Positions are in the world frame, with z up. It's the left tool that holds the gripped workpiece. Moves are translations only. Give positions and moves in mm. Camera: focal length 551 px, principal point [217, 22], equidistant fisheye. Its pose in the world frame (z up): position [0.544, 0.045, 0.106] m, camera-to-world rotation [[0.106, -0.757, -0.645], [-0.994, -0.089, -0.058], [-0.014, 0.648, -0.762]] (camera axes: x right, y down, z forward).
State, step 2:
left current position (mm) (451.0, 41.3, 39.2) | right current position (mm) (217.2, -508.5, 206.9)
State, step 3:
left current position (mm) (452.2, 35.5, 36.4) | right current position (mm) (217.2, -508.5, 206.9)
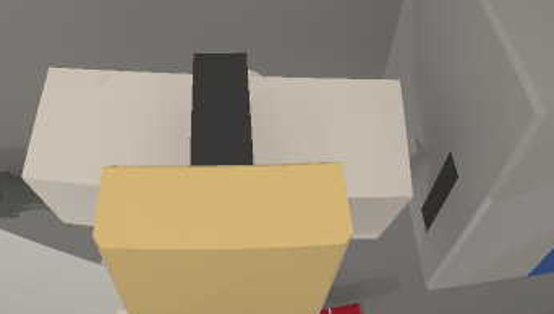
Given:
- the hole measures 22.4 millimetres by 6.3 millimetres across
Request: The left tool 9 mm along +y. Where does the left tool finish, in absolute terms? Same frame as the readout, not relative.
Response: (452.2, 44.5, 36.4)
